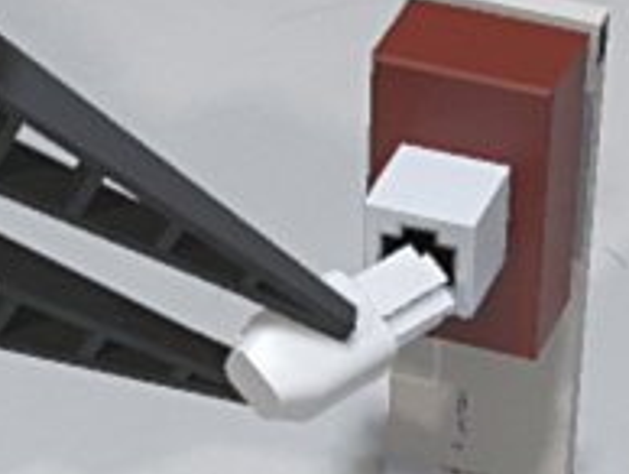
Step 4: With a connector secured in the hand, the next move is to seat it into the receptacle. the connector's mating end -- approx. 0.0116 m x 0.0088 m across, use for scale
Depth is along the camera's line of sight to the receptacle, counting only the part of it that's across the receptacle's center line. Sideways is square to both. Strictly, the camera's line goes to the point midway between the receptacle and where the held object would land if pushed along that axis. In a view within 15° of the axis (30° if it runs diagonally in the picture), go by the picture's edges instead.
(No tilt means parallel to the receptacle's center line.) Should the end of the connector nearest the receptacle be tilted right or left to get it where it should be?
left

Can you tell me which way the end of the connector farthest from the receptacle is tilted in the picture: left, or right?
Left

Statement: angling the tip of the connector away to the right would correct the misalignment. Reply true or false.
false

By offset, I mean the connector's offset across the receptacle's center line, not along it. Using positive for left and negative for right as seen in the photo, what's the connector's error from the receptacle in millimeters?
-3.0 mm

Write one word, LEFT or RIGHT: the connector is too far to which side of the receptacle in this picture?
RIGHT

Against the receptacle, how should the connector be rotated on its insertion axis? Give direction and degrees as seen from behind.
Anticlockwise 29°

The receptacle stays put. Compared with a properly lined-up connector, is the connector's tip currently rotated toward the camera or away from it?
The tip is rotated 12° toward the camera.

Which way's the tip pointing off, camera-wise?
Toward the camera.

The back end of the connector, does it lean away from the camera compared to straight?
Yes
